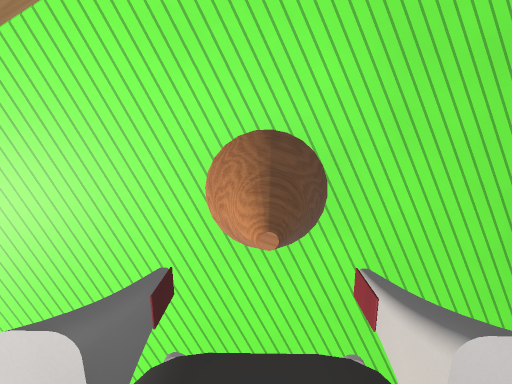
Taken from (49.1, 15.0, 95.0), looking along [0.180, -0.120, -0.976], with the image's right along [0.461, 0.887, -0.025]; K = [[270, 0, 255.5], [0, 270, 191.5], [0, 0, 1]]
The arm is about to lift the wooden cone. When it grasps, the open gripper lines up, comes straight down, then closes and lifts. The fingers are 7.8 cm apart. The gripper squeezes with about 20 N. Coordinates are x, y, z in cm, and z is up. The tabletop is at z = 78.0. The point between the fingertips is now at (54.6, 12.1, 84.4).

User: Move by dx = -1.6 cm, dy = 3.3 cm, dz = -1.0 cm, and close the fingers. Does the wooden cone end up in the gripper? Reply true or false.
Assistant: true
